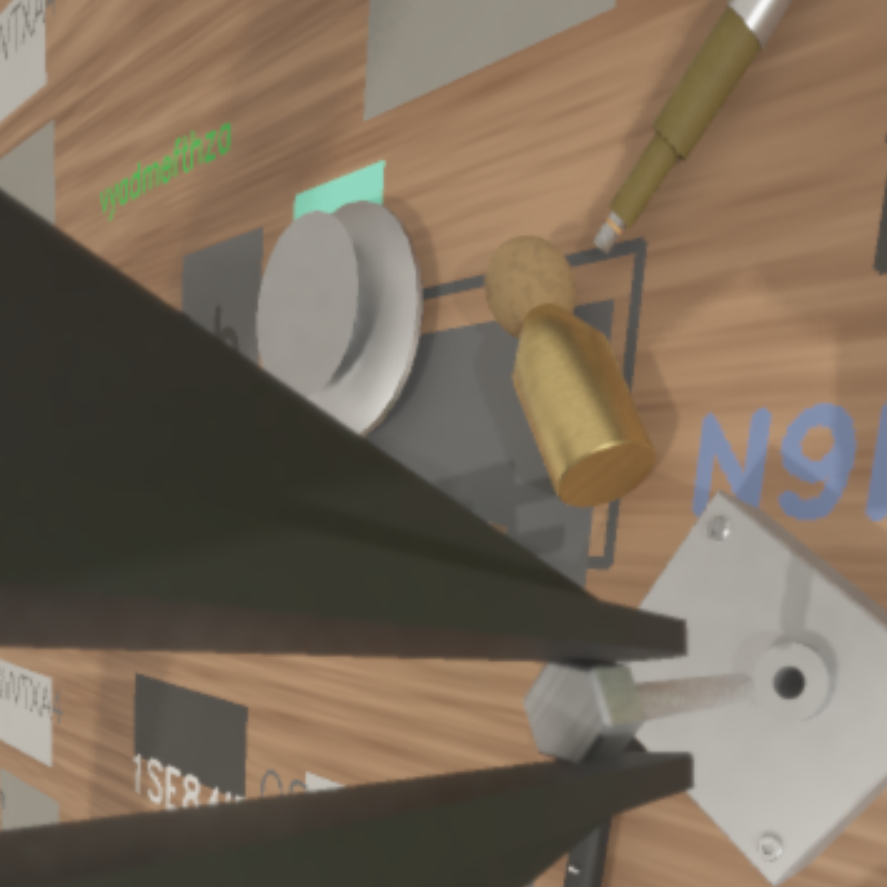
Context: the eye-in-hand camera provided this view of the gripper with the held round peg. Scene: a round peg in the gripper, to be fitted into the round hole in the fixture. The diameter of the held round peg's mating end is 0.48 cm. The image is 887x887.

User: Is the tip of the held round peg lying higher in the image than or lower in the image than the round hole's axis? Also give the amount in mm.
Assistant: 1 mm lower
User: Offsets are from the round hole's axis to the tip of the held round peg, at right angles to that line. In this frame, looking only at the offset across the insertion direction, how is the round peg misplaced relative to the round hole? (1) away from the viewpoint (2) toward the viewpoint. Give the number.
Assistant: 1
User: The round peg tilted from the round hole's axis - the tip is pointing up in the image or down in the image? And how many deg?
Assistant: 2° up
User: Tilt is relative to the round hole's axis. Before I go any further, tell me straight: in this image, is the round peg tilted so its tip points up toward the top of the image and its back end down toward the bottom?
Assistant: Yes
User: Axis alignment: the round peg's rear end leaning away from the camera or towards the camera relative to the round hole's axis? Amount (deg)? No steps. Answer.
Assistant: 0°
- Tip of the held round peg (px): [741, 687]
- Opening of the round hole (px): [789, 682]
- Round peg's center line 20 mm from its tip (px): [679, 696]
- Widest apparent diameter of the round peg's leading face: 30 px
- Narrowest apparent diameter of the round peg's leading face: 28 px
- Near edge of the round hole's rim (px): [805, 682]
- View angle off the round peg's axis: 25°
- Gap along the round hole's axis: 14 mm
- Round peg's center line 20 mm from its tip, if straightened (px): [678, 690]
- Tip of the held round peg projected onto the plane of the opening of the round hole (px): [774, 686]
